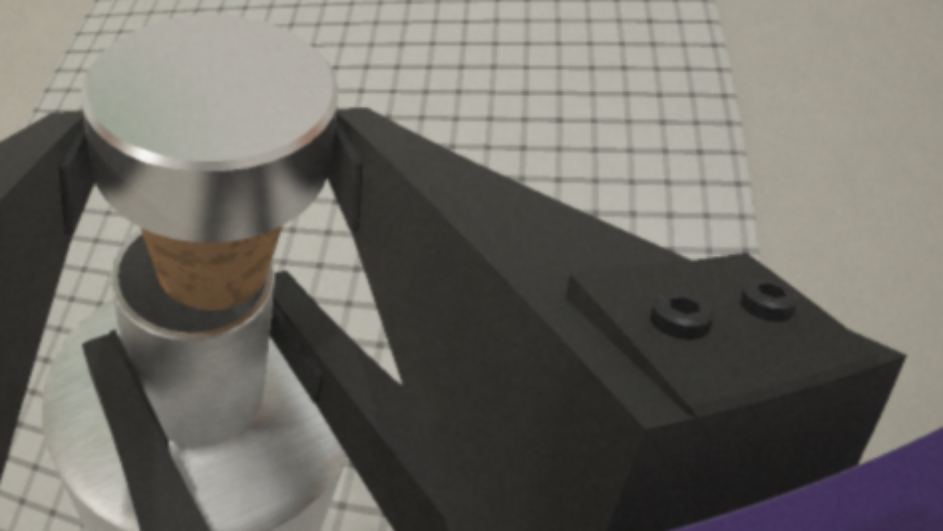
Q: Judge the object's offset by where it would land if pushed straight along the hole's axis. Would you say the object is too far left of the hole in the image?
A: No
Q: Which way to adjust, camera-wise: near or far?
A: Near.
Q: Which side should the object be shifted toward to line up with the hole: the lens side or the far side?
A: the lens side
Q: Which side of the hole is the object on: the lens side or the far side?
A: the far side
